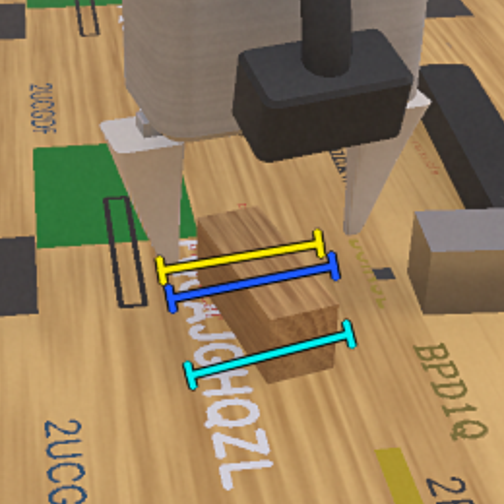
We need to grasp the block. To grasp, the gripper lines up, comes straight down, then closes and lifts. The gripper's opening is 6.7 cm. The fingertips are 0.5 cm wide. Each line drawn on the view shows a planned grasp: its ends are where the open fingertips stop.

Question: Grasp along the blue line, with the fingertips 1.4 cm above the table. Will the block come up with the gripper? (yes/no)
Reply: yes
